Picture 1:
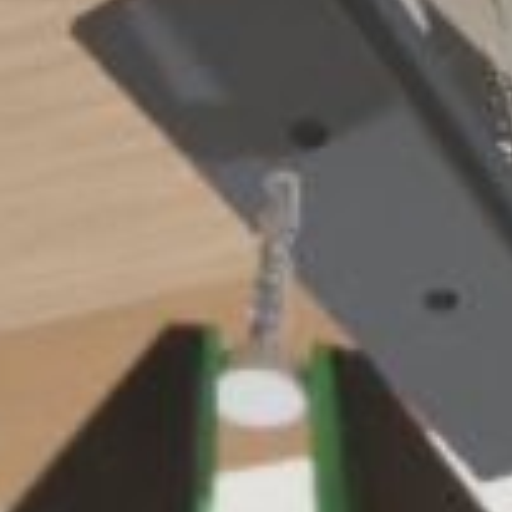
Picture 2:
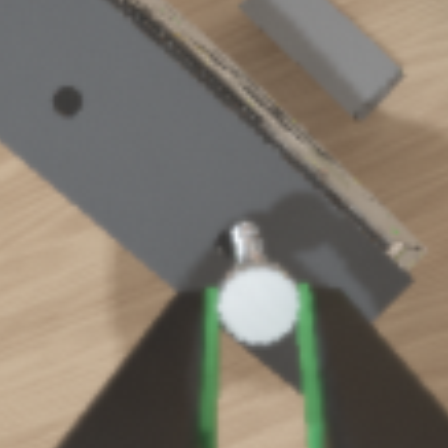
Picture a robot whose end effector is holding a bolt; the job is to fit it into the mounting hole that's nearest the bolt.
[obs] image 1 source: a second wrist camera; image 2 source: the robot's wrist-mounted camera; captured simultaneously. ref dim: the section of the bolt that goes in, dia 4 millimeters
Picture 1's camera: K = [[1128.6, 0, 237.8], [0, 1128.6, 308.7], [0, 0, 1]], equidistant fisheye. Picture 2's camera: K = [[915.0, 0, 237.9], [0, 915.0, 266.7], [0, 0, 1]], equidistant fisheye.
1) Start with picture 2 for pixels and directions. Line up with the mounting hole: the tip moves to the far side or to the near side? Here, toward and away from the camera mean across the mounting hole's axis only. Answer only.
far side
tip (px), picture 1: (283, 182)
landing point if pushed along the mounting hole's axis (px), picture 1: (287, 149)
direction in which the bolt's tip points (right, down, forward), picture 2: [-0.05, -0.31, 0.95]
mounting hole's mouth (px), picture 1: (309, 134)
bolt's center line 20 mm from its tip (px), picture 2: (253, 276)
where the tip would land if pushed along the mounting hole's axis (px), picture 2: (243, 224)
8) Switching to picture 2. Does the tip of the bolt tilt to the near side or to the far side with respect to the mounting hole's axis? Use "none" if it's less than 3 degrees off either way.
none
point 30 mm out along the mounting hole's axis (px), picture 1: (289, 329)
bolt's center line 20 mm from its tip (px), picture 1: (267, 313)
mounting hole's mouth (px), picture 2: (231, 243)
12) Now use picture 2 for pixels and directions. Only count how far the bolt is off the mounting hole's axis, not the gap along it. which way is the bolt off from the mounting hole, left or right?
right
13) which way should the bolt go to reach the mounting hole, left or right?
left
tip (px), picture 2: (245, 234)
